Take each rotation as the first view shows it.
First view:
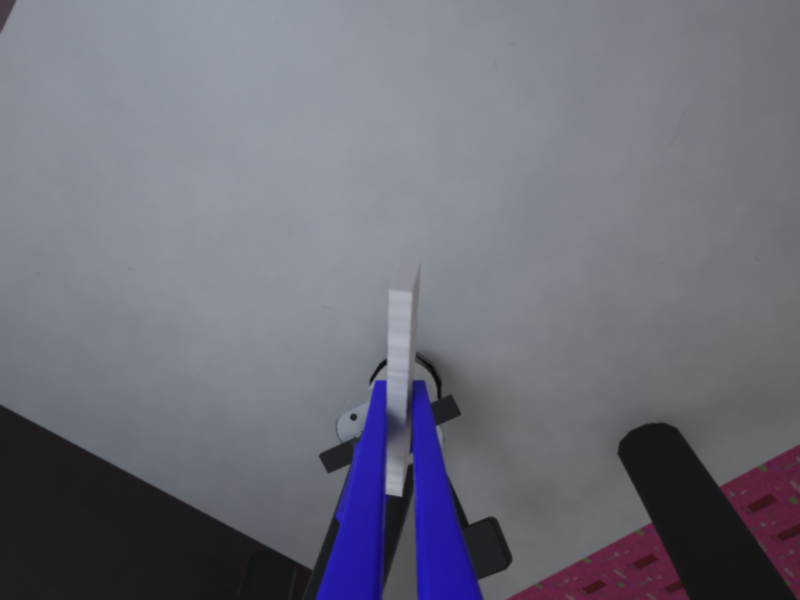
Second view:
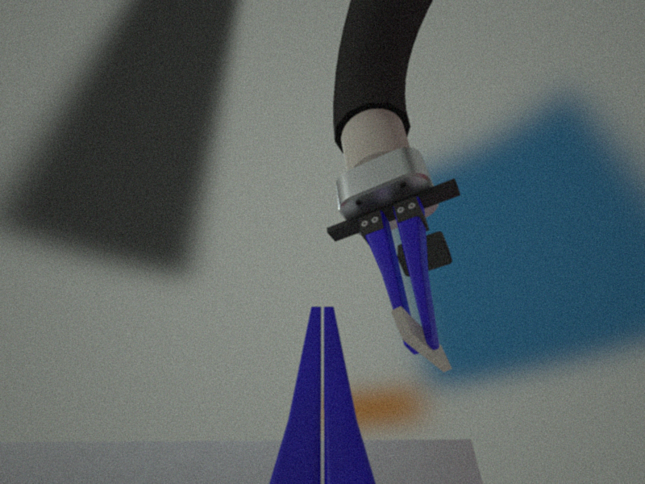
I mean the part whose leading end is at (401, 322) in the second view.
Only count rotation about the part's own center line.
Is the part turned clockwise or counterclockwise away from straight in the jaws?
Clockwise
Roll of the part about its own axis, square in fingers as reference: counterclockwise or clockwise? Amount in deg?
Clockwise, 10°
